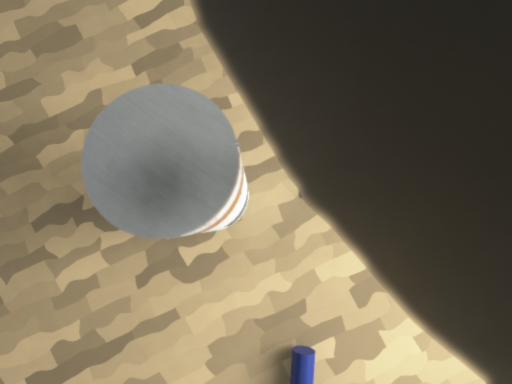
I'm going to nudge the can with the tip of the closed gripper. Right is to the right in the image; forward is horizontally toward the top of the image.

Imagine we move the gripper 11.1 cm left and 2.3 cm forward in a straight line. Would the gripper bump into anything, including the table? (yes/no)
yes
